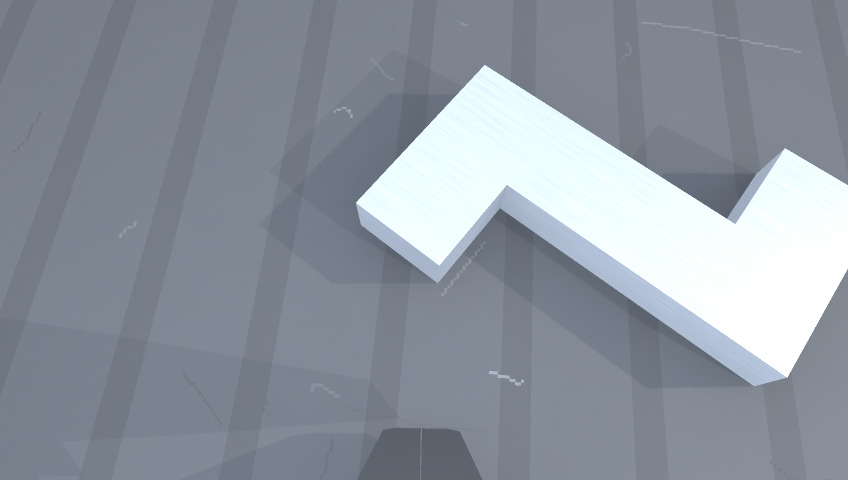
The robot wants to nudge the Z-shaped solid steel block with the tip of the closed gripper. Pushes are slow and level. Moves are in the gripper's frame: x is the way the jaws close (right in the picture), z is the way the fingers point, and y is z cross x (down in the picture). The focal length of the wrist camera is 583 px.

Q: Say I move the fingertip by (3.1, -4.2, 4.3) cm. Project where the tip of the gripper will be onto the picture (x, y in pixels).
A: (574, 138)

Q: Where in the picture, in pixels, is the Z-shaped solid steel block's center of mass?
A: (611, 215)

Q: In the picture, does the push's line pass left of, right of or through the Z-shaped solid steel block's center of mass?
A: Left of it

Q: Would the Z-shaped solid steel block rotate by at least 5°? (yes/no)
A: yes

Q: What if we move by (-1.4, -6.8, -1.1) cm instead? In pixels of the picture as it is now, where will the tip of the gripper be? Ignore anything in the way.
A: (297, 19)
